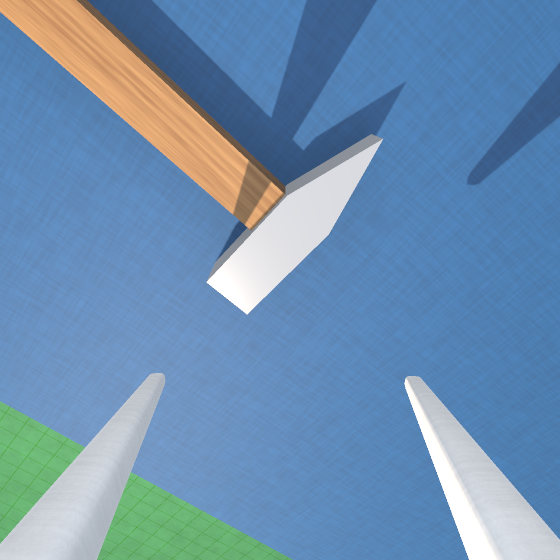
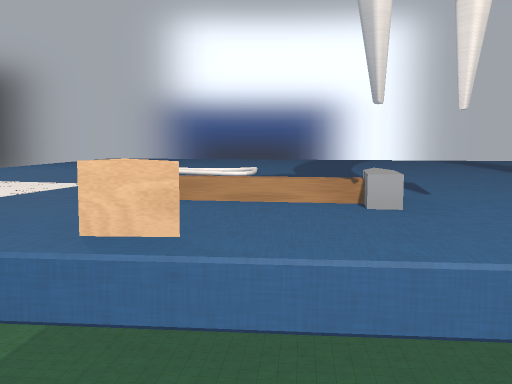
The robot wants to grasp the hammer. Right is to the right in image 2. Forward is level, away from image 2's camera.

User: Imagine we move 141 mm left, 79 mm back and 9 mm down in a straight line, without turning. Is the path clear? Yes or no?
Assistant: Yes
